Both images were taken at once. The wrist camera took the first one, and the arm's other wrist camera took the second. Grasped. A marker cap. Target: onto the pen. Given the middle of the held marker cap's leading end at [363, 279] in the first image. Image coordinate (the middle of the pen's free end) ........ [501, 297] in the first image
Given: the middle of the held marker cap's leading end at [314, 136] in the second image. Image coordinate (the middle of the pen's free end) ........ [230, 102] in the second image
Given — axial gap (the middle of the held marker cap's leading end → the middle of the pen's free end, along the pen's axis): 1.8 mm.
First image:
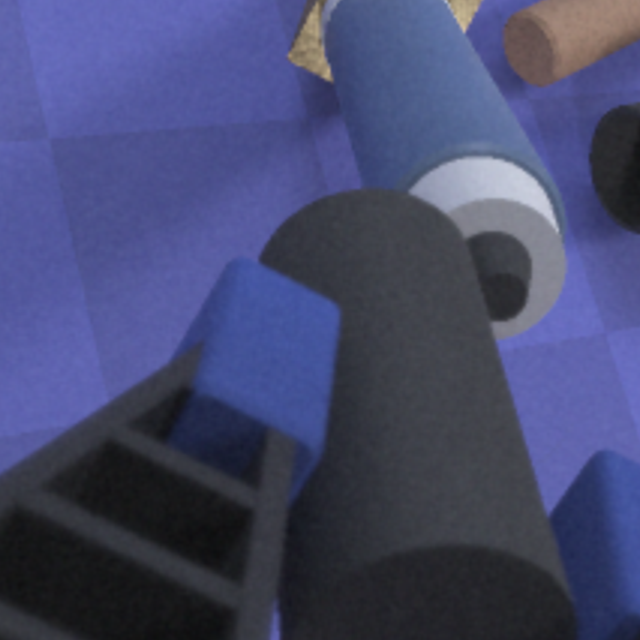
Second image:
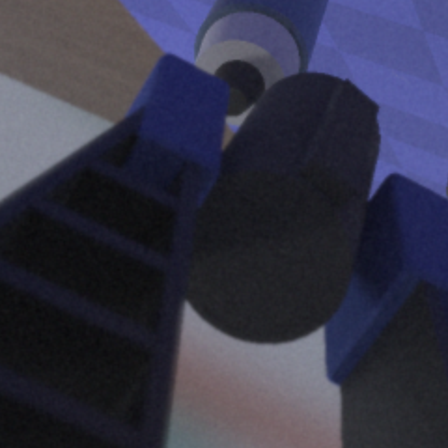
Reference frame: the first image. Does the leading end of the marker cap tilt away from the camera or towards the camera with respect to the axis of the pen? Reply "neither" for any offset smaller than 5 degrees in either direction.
towards

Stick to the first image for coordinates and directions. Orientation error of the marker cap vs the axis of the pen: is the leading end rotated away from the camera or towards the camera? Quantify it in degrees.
towards, 11 degrees

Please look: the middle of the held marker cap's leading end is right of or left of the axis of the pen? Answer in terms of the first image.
left

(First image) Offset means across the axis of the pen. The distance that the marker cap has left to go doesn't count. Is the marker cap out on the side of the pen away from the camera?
No
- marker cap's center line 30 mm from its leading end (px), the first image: [415, 552]
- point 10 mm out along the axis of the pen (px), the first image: [524, 351]
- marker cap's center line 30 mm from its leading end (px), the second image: [274, 225]
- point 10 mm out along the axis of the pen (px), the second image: [214, 139]
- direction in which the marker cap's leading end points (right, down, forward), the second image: [0.18, -0.17, 0.97]
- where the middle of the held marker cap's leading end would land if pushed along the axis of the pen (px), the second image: [315, 129]
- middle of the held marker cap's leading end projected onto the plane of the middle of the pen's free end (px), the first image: [361, 270]
